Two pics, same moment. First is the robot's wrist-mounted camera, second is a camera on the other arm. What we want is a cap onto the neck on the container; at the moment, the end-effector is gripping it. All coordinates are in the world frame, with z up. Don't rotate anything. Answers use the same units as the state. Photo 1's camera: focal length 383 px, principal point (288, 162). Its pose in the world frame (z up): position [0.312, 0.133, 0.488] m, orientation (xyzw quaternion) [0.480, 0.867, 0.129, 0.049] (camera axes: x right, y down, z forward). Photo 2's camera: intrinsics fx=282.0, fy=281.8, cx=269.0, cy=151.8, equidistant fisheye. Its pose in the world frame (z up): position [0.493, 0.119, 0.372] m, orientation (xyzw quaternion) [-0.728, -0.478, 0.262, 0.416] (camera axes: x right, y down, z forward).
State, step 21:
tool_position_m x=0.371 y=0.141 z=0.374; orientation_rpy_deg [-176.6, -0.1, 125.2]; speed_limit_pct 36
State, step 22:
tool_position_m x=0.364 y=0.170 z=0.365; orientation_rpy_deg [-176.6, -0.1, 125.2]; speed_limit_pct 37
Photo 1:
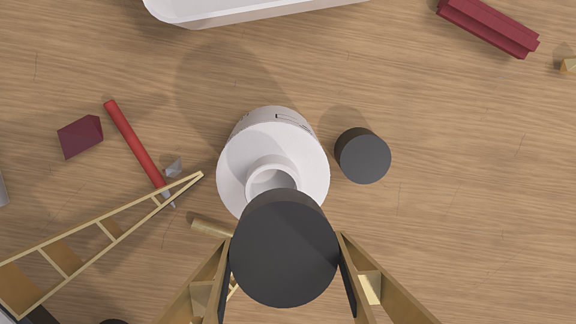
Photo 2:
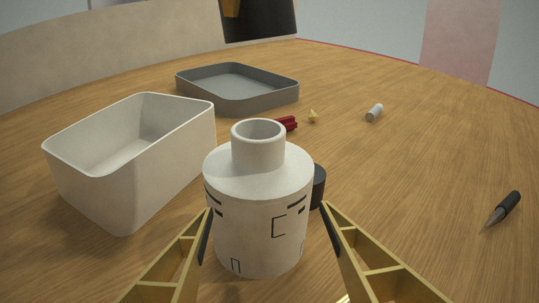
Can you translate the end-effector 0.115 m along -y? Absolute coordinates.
x=0.364 y=0.055 z=0.365
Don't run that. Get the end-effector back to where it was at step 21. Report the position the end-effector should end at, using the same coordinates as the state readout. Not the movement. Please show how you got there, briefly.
Now at x=0.364 y=0.170 z=0.365
Move by x=0.007 y=-0.029 z=0.009
x: 0.364 + 0.007 = 0.371
y: 0.170 - 0.029 = 0.141
z: 0.365 + 0.009 = 0.374
So: x=0.371 y=0.141 z=0.374
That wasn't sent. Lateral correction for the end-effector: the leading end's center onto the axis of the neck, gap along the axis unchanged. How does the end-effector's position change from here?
x=0.003 y=-0.002 z=0.000
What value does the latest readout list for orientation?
[-176.6, -0.1, 125.2]
